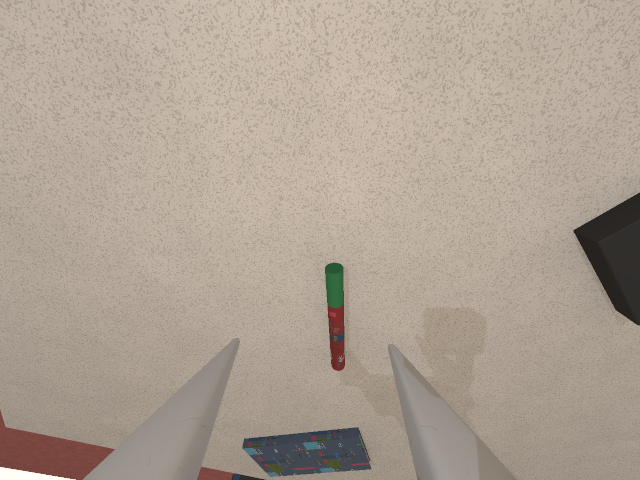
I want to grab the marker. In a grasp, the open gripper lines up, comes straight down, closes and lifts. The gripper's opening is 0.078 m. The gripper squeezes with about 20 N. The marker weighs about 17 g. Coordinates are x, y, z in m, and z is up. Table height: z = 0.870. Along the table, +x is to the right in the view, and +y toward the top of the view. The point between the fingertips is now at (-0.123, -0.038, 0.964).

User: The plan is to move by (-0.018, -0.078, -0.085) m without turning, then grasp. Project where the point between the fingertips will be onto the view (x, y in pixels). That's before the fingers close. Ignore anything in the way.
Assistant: (300, 319)

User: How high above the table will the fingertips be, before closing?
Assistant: 0.010 m

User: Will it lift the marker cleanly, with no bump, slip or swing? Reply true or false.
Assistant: false
